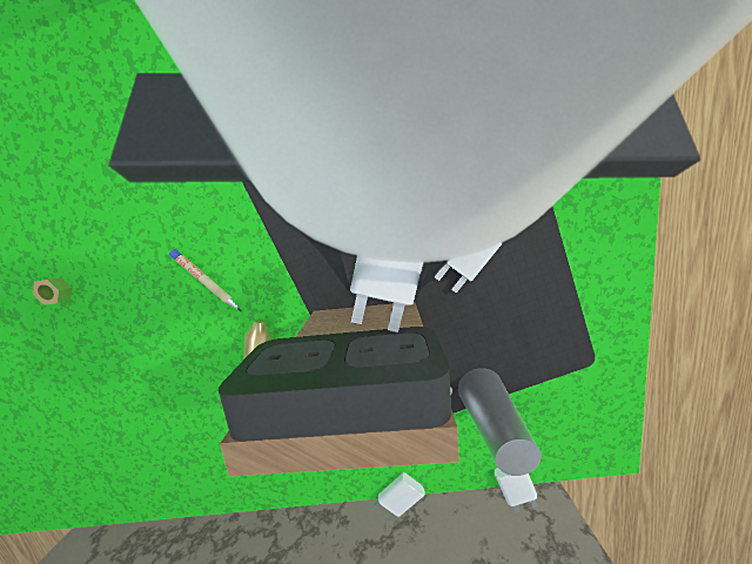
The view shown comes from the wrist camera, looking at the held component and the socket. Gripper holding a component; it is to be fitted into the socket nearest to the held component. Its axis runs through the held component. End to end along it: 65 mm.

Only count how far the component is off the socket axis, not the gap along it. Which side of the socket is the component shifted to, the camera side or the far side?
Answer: The far side, 15 mm.
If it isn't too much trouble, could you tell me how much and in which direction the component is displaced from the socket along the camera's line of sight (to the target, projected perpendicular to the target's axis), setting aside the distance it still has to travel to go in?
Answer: 15 mm away from the camera
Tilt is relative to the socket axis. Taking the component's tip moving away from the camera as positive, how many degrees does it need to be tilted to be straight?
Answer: 5°
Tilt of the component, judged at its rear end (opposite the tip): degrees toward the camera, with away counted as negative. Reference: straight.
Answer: -5°
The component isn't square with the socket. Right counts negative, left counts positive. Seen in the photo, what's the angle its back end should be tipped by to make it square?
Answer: 19°
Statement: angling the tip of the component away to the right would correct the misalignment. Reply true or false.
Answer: true
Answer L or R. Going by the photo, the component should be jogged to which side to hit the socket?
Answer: R
